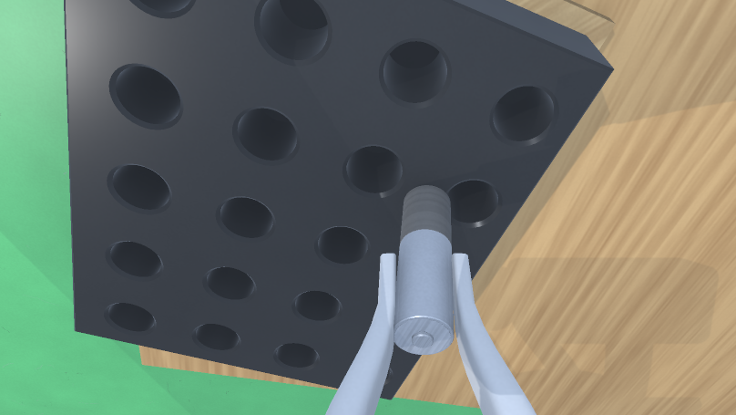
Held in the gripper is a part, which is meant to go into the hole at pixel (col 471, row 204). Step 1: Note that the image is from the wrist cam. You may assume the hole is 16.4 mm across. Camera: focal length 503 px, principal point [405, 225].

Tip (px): [427, 203]
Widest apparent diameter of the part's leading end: 47 px
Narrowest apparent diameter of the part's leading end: 37 px
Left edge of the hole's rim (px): [445, 207]
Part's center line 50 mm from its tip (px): [422, 337]
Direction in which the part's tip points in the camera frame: [0.05, -0.64, 0.76]
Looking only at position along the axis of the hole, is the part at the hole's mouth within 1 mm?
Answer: Yes
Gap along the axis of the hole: 0.5 mm
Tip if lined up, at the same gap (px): [472, 205]
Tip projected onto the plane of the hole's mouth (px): [426, 202]
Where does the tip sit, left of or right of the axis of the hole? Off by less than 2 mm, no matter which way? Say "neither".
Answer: Left
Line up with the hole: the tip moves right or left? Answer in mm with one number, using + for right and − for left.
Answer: +13.5
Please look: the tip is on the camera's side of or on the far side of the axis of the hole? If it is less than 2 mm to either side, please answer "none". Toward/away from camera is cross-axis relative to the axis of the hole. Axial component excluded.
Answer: Camera's side
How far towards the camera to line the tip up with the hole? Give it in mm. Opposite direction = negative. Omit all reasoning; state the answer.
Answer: -2.7
